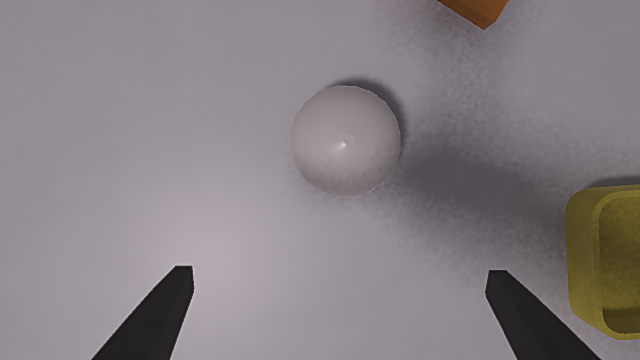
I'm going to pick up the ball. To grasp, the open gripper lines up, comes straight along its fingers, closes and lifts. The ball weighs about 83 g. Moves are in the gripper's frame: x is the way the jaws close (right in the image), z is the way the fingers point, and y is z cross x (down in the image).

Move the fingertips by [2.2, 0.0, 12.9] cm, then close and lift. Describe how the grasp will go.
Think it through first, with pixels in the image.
Open fingertips: [286, 146] and [451, 149]
Their height above the table: 4.1 cm
Way in: clear.
The fingers overlap it by 2.3 cm from their tips.
Width at the pads: 6.0 cm
Once gripped, the pads press on it about 10° from head-on.
Weight: about 83 g
Center of mass: [344, 141]
The pads can hold that.
Answer: It's held firmly, and lifts cleanly.

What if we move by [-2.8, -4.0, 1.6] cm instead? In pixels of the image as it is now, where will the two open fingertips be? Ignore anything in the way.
[104, 139] and [401, 145]

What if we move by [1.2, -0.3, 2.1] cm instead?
[241, 235] and [502, 239]
